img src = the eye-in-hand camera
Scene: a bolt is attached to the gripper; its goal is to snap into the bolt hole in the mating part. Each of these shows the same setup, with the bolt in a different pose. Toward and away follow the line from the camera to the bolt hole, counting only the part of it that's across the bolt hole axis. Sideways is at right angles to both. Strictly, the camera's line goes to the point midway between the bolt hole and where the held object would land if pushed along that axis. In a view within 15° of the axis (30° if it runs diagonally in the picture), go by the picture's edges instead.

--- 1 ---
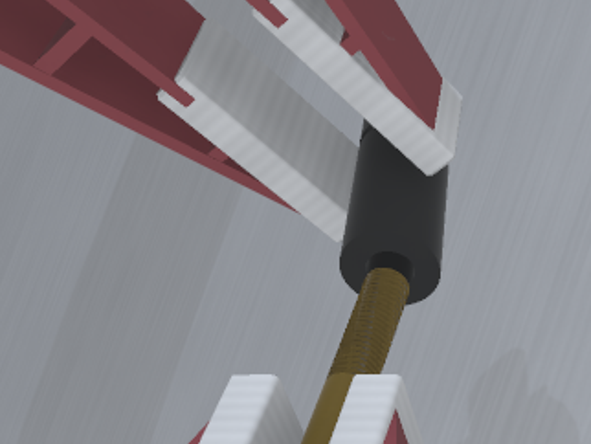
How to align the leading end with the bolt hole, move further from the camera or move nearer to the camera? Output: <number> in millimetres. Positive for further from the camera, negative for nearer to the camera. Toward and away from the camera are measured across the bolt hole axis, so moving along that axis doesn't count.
0.0

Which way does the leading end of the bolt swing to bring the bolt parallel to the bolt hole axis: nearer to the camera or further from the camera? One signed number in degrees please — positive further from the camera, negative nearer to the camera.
-1
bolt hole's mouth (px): [390, 269]
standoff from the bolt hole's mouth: 3.1 mm

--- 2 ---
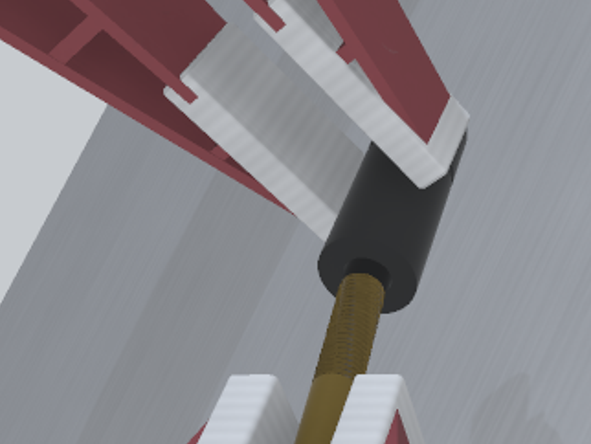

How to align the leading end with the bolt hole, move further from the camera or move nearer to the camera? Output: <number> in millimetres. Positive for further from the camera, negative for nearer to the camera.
-0.2

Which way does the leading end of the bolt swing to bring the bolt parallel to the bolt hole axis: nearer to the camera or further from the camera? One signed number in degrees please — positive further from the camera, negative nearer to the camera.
-4
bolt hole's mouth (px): [367, 276]
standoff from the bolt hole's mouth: 2.7 mm

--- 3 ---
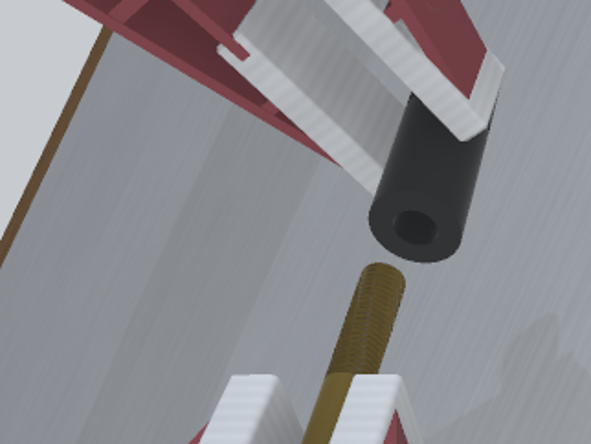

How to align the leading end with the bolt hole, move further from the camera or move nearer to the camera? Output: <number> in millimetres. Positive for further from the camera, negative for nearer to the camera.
2.3

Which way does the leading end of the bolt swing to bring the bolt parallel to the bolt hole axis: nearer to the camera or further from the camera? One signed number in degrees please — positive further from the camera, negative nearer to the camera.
-2
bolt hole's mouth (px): [415, 228]
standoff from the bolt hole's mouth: 14.2 mm

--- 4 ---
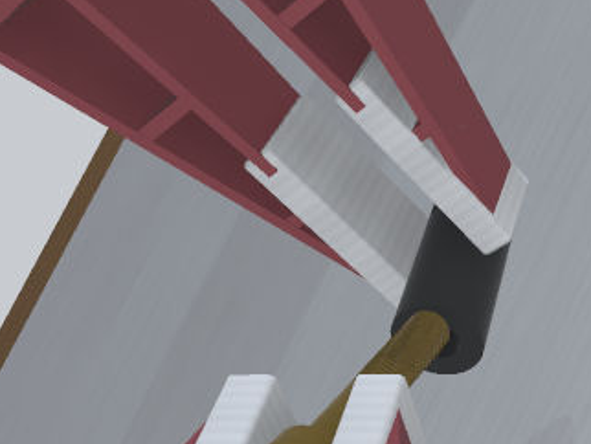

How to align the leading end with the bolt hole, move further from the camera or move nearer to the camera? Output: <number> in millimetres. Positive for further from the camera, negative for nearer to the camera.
4.3

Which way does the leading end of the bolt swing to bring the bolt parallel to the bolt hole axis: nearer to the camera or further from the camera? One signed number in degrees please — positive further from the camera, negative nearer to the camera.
-12
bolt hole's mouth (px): [437, 340]
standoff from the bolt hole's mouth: 2.6 mm

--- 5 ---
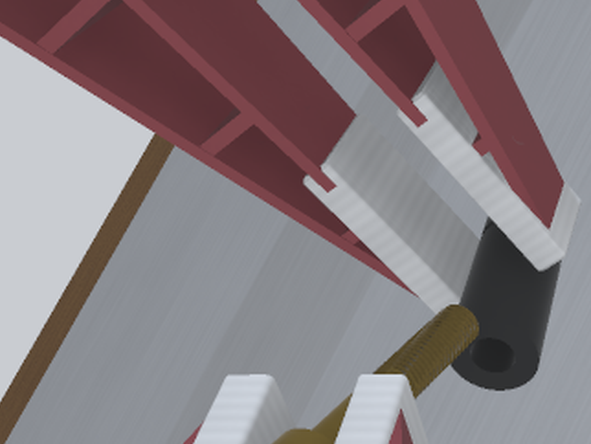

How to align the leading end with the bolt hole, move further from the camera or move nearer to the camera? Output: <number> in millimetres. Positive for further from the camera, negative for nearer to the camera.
4.9

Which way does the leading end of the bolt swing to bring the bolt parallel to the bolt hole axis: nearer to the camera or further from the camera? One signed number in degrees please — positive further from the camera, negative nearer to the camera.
-4
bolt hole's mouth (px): [492, 355]
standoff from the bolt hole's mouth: 1.0 mm

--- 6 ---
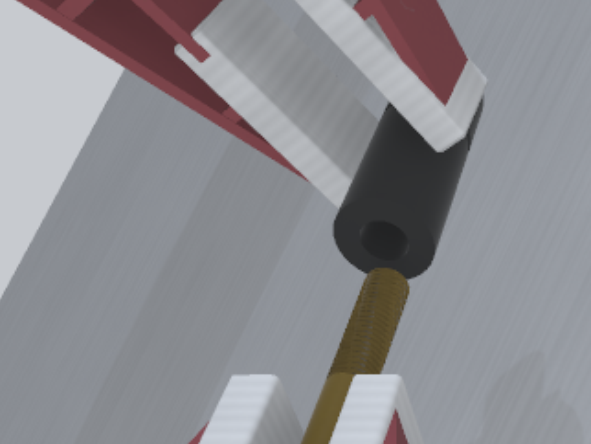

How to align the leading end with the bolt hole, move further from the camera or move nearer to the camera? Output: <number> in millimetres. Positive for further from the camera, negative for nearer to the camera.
-4.6

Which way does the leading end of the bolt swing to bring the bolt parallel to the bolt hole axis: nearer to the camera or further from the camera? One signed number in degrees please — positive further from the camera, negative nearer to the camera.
0
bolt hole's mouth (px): [384, 241]
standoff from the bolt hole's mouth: 2.7 mm

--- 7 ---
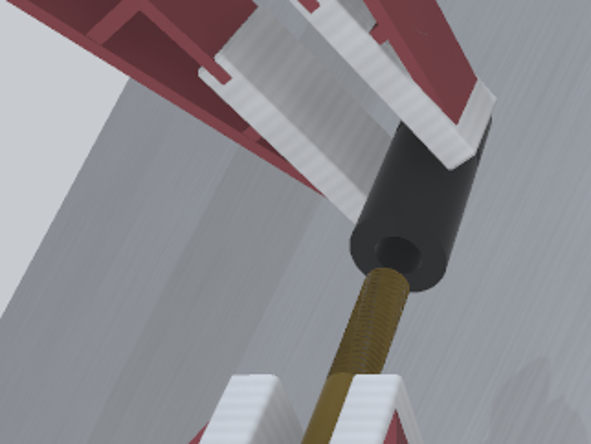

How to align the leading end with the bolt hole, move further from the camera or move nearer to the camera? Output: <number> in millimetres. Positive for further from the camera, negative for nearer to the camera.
0.0

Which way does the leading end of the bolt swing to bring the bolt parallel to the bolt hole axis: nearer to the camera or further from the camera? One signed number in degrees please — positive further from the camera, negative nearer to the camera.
0
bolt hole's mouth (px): [398, 255]
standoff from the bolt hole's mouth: 6.4 mm
